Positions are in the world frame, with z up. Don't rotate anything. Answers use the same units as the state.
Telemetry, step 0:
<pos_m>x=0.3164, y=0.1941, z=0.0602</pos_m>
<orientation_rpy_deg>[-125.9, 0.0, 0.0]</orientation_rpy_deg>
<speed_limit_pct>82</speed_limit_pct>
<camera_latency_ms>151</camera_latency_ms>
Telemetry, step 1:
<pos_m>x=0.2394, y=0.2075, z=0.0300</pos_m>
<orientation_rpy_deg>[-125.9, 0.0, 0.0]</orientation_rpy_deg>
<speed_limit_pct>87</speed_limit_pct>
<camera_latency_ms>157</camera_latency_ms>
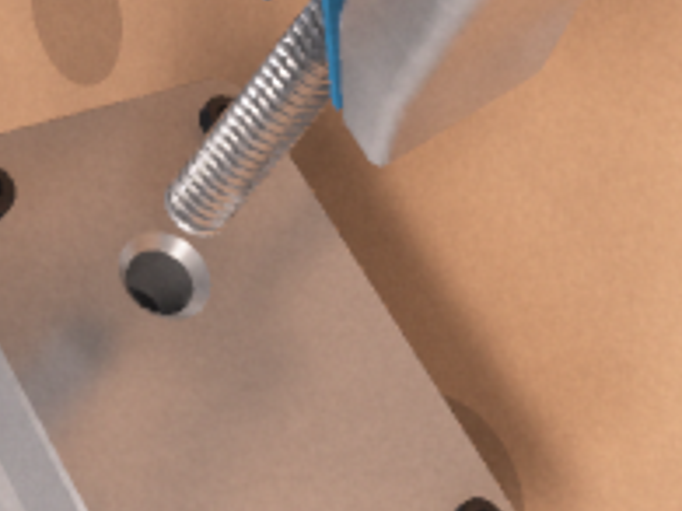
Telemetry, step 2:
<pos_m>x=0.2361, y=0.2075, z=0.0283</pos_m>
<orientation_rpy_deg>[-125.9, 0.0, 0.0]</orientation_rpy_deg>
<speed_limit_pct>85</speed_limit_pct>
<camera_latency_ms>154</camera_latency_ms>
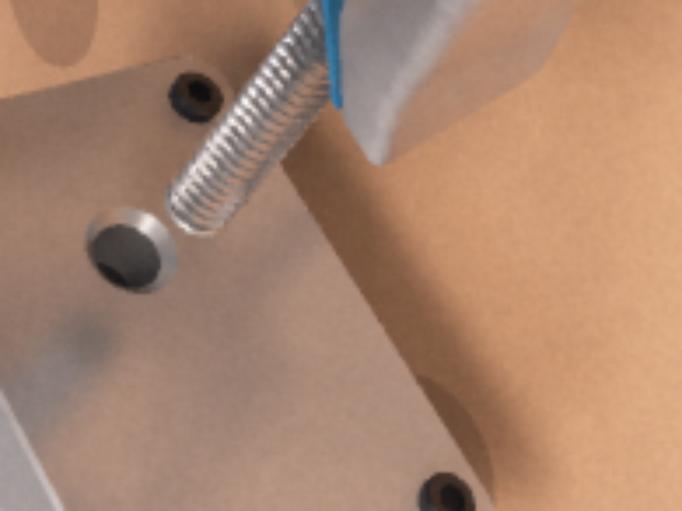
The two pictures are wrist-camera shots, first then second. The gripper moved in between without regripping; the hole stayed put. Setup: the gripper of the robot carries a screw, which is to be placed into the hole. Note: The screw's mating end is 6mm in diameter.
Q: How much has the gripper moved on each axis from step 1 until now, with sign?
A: x=-0.0033, y=0.0000, z=-0.0017

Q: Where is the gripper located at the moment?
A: x=0.2361, y=0.2075, z=0.0283
